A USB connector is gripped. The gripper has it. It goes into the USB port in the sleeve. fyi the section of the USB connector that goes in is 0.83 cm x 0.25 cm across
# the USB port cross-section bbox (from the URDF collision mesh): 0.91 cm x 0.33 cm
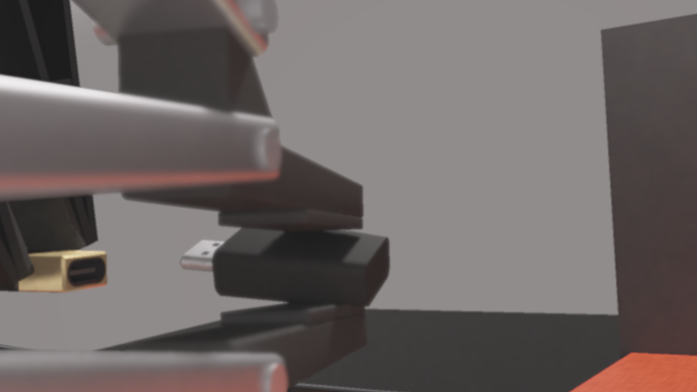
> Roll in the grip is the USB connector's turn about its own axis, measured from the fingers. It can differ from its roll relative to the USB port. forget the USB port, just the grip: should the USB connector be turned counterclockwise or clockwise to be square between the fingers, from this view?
clockwise

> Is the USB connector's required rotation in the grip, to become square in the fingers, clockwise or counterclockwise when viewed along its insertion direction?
Clockwise

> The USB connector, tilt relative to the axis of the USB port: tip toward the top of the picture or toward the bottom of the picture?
Up

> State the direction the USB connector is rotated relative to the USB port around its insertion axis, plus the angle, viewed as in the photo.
counterclockwise, 18.6°

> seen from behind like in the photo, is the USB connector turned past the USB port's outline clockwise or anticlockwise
anticlockwise

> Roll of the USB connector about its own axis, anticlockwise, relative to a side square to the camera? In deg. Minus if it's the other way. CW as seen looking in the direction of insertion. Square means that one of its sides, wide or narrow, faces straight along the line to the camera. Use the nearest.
25.0

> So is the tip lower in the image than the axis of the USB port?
No
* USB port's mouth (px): (87, 271)
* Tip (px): (192, 254)
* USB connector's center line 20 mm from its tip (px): (310, 264)
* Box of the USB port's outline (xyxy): [69, 260, 103, 282]
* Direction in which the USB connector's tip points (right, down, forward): [-0.99, -0.08, 0.15]
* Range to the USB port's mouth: 15.0 cm
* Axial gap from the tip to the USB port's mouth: 18.7 mm
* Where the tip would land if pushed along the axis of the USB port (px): (86, 252)
